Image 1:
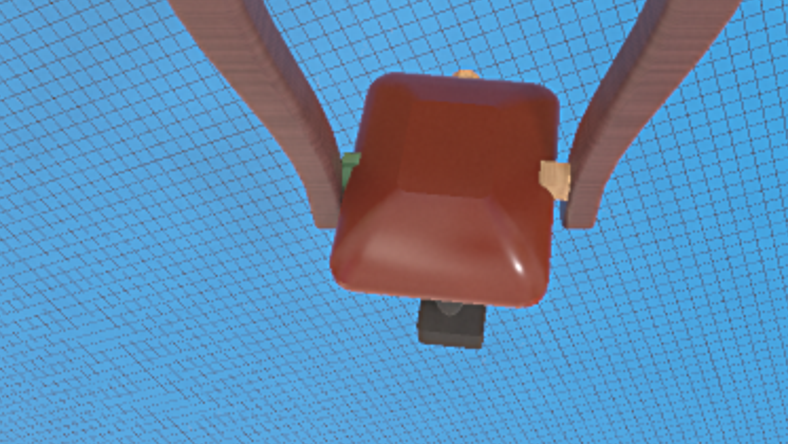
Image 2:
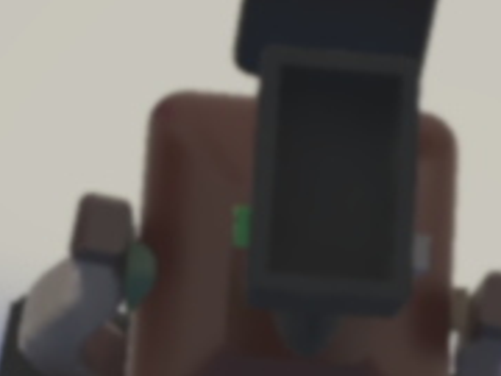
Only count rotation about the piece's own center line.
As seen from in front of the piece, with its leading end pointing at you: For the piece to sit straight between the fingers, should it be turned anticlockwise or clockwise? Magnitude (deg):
7° clockwise
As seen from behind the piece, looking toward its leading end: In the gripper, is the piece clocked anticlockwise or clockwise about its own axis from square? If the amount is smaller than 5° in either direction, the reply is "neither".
clockwise
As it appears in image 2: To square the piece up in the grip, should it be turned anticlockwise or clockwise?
clockwise
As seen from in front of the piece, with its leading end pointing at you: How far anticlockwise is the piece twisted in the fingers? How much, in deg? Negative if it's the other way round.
7
